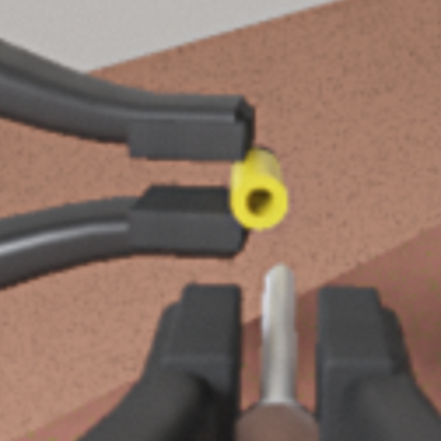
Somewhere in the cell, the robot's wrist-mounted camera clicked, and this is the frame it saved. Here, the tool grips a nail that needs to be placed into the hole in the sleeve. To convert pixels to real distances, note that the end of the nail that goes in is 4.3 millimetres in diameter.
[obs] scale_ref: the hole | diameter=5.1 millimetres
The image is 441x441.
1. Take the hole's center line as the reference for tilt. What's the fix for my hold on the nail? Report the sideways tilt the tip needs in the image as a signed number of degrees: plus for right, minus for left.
-4°
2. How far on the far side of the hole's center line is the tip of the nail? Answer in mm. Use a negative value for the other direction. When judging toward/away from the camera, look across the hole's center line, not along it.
7
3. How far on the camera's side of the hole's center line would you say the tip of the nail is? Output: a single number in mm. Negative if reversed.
-7
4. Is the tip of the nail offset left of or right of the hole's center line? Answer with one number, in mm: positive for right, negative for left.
2
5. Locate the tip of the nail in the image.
x=281, y=265
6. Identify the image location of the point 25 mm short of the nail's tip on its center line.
x=279, y=331
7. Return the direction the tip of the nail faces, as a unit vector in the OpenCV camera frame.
[0.00, -0.14, 0.99]
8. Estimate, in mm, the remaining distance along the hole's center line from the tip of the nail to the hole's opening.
10 mm
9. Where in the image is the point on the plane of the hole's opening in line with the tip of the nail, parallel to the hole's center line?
x=277, y=245
